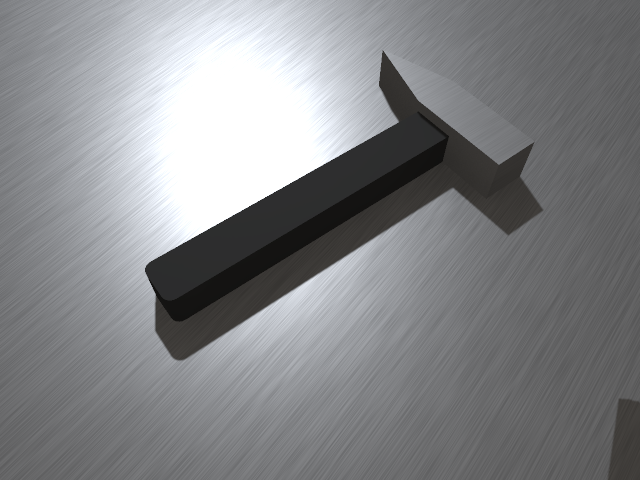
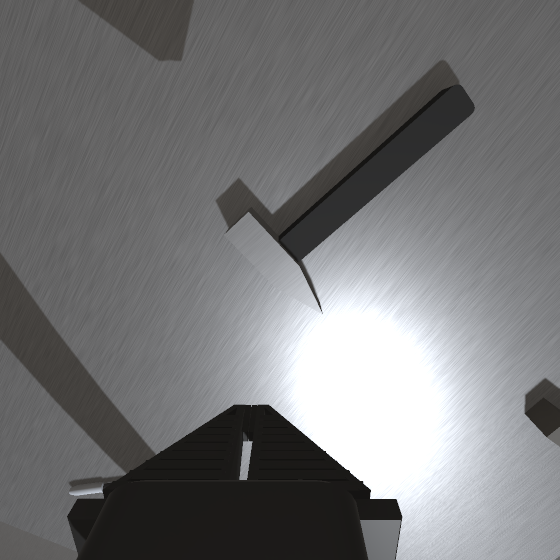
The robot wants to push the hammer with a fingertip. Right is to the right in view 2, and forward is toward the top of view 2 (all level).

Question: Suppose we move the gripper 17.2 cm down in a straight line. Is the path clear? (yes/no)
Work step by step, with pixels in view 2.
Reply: Path of the gripper's tip: (251, 409) to (267, 274)
Height above the table: 17.5 cm to 0.2 cm
After 15.0 cm, a finger hits the hammer at (268, 280).
Answer: no
